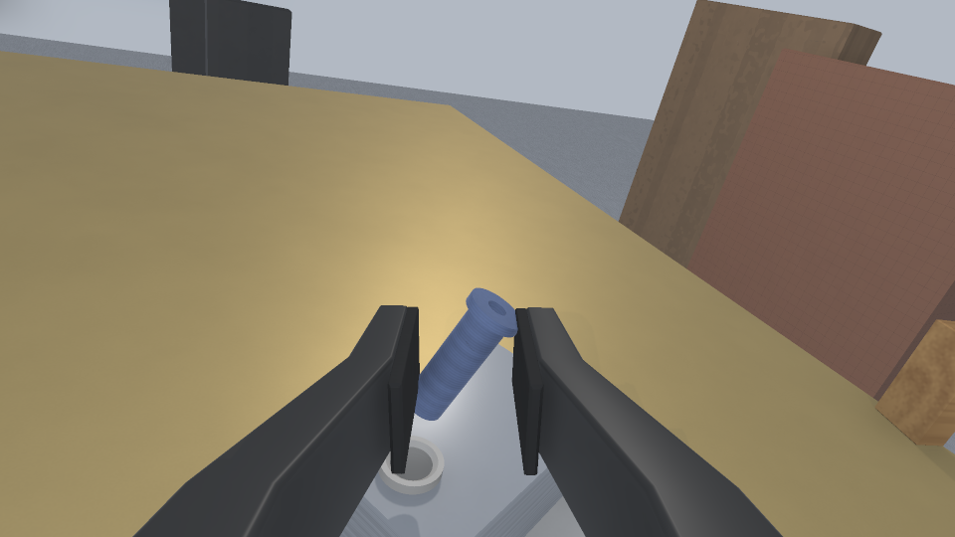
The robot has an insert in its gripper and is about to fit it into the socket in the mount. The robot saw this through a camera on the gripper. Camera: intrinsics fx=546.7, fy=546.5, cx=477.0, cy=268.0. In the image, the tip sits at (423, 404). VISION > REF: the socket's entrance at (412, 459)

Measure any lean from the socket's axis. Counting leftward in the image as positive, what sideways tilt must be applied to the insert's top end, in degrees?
21.6°
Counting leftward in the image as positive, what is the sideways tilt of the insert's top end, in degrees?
-21.6°
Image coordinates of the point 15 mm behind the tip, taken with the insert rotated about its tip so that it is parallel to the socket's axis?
(436, 343)
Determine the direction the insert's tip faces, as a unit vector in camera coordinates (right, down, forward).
[-0.56, 0.76, 0.33]
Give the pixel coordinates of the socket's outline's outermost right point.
(433, 463)
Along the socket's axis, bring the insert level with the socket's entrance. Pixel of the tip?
(413, 449)
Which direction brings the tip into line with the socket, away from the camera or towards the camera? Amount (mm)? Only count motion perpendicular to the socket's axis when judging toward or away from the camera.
2.9 mm towards
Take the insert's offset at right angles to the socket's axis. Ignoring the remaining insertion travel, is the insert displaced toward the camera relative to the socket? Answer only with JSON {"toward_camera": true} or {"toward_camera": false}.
{"toward_camera": false}
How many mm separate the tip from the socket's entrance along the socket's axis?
12.4 mm
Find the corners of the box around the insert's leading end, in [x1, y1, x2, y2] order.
[405, 388, 441, 420]
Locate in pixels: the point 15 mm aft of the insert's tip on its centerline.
(464, 350)
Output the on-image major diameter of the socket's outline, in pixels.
43
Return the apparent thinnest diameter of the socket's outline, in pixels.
33
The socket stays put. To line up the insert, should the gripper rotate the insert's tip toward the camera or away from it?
Rotate the tip 4.4° away from the camera.
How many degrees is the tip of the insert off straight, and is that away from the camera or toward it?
4.4°, toward the camera
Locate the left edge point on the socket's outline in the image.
(391, 455)
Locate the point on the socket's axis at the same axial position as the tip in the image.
(422, 414)
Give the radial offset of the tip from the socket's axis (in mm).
2.9
